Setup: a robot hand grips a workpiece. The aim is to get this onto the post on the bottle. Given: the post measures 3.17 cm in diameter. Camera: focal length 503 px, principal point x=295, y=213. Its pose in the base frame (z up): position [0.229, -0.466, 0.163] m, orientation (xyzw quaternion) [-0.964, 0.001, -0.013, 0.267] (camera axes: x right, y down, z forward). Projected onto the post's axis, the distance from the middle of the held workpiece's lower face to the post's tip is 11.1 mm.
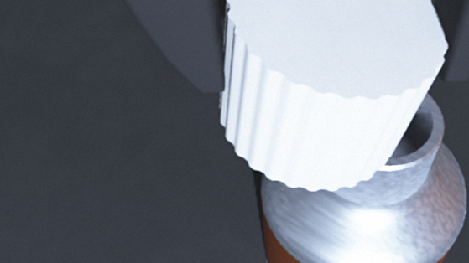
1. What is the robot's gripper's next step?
Tilt the workpiece's back end 9° left, pivoting on its leading end. Move the workpiece 16.2 mm right and 13.0 mm to the far side. Then guide it straight on.

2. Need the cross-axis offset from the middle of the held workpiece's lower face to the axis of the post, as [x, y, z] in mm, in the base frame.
[18.3, 9.8, 0.0]

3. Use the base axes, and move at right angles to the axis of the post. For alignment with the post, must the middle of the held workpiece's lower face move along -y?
No

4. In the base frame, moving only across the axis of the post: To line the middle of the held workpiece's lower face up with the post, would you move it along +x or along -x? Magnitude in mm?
+x, 18.3 mm

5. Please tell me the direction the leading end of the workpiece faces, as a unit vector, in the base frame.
[-0.15, 0.01, -0.99]

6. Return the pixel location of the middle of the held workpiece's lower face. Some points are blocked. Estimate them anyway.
x=310, y=115

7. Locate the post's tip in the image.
x=380, y=116

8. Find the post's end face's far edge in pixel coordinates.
x=385, y=74

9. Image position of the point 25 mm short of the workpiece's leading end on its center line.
x=338, y=21

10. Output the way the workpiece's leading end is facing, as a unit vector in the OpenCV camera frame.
[-0.17, 0.50, 0.85]

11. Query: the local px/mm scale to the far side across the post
3.0

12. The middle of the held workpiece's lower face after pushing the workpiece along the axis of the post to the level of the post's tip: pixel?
x=307, y=147

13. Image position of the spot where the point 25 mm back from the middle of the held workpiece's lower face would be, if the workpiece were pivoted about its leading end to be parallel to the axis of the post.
x=317, y=18

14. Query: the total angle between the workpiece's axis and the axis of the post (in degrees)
9°
